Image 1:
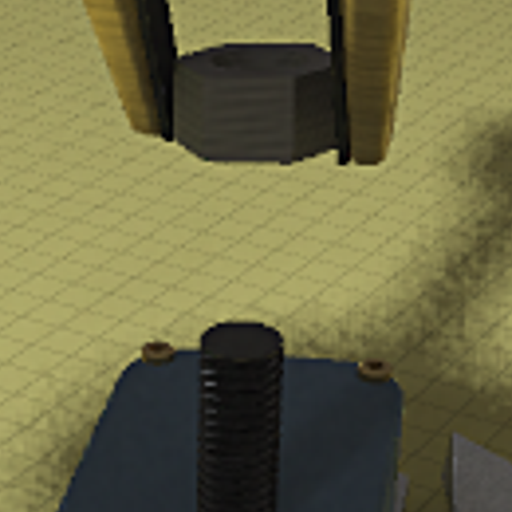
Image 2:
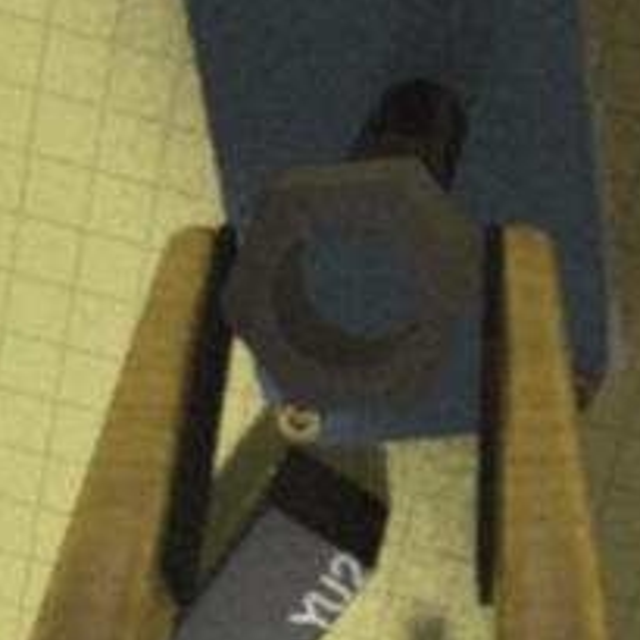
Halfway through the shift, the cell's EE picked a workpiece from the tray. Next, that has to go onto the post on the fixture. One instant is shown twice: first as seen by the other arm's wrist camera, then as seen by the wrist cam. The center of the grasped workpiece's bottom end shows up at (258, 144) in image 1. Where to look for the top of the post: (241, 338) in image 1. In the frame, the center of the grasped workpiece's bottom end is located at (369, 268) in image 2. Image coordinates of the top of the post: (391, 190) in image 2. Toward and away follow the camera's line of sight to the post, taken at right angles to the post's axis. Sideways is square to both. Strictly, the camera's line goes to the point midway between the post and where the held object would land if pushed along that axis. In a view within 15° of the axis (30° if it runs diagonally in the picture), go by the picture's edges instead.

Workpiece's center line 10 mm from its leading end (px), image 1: (259, 61)
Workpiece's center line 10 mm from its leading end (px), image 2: (346, 298)
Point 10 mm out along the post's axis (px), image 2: (378, 219)
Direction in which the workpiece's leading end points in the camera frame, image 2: [0.08, -0.26, 0.96]
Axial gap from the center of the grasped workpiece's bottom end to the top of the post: 26.4 mm
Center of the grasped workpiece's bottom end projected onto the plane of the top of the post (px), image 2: (404, 184)
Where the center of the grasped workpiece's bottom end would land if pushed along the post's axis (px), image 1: (252, 337)
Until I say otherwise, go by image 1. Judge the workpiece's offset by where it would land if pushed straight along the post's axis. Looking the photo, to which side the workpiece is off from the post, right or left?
Right
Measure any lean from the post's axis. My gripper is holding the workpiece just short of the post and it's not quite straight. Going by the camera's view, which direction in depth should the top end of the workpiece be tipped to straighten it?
Toward the camera
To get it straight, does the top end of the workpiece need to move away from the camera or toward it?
Toward
